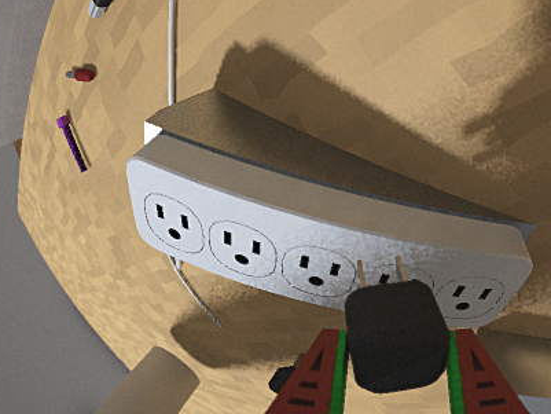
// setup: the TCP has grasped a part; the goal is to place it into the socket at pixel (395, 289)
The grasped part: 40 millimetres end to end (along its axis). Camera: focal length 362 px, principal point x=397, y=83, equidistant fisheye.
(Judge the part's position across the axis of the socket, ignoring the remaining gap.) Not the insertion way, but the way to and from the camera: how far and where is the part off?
29.0 mm too close to the camera

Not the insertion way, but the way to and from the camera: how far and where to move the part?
29.0 mm farther from the camera

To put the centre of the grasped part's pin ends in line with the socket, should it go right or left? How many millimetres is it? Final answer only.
6.2 mm right

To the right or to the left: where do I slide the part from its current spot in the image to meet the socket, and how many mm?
To the right, 6.2 mm

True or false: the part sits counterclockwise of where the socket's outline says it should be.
True.

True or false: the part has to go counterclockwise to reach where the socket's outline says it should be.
False.

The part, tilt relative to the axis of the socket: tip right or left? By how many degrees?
11.2° left

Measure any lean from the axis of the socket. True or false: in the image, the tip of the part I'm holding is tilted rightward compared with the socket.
False

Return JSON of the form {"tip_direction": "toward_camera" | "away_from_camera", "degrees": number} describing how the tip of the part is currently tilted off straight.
{"tip_direction": "away_from_camera", "degrees": 9.9}

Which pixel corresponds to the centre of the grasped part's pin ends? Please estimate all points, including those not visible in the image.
x=379, y=275

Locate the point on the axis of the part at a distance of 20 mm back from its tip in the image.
x=389, y=316

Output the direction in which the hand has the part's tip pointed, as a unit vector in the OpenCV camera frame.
[-0.19, -0.18, 0.96]

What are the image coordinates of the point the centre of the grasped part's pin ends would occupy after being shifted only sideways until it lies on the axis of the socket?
x=394, y=320

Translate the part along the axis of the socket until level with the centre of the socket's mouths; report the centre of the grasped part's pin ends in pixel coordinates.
x=381, y=243

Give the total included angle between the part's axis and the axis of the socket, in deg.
14.9
